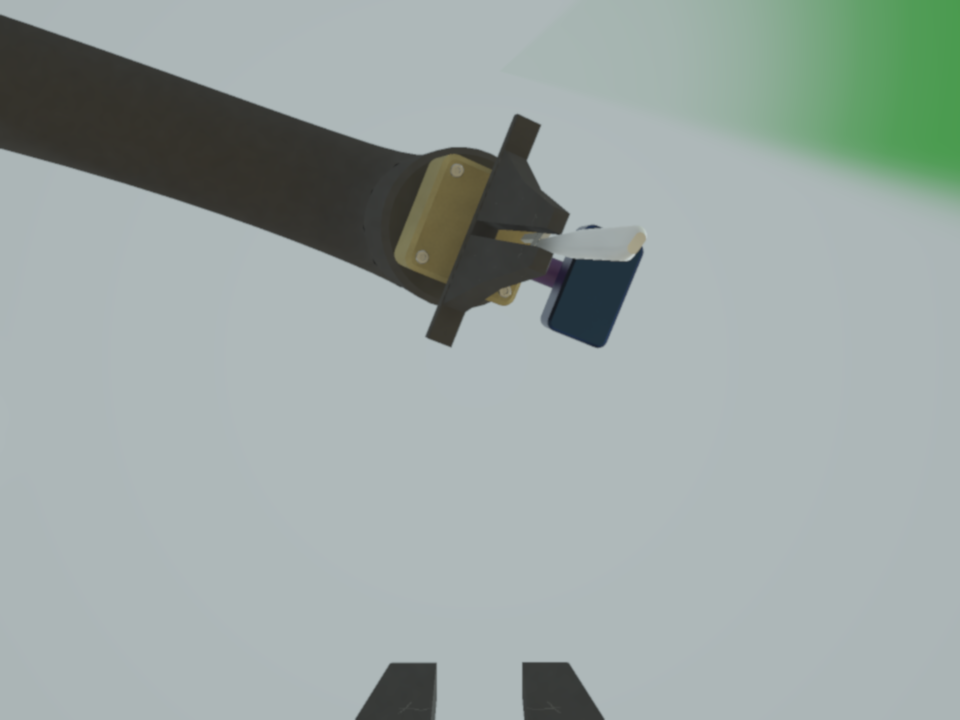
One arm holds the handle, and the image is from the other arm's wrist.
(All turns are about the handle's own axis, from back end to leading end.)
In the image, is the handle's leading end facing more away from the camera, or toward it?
Toward

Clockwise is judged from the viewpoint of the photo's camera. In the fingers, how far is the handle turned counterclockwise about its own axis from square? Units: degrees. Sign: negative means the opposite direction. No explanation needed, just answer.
-15

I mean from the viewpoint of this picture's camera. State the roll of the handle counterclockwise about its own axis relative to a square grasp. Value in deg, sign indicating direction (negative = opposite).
-15

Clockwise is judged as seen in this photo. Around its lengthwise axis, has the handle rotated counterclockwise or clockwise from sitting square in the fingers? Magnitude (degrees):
Clockwise, 15°
